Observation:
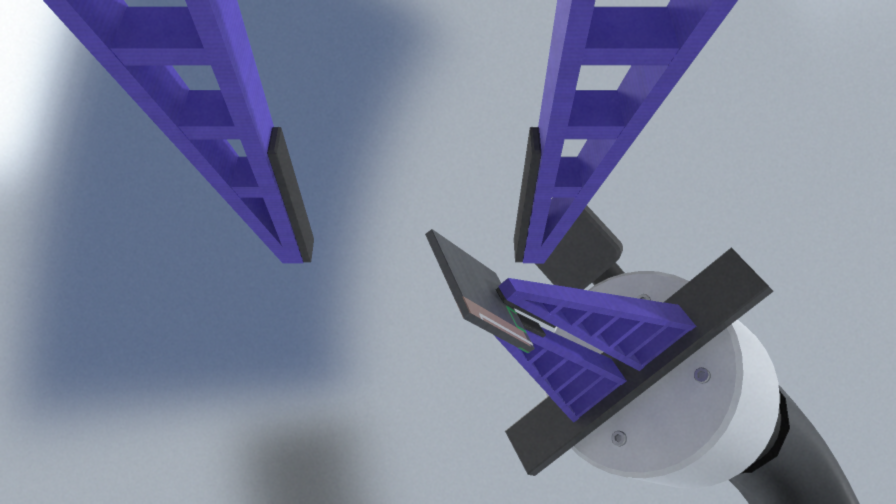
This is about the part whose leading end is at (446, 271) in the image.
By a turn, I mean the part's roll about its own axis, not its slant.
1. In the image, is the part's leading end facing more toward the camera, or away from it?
toward
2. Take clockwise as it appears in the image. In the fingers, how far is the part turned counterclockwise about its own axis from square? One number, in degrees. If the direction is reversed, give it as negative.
-5
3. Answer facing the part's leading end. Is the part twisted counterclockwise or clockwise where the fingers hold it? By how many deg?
5° clockwise
